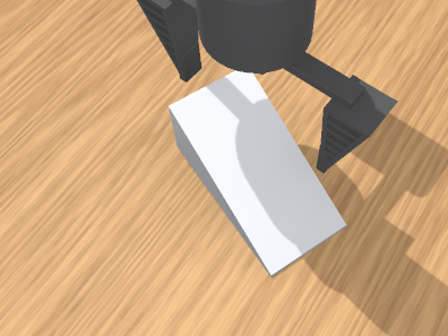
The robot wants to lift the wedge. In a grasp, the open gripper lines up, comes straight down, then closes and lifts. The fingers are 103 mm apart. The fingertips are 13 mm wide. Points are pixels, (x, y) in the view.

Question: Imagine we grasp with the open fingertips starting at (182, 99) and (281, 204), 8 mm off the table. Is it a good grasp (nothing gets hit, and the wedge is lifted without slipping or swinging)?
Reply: No
